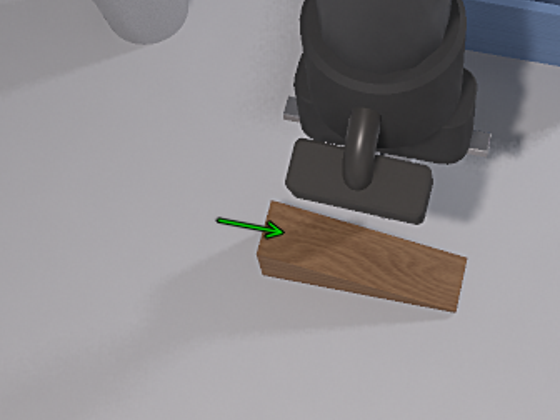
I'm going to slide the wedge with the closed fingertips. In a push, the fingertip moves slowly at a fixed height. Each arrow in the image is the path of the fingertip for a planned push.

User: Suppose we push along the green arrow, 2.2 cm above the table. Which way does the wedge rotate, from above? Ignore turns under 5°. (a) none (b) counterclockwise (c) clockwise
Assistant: a
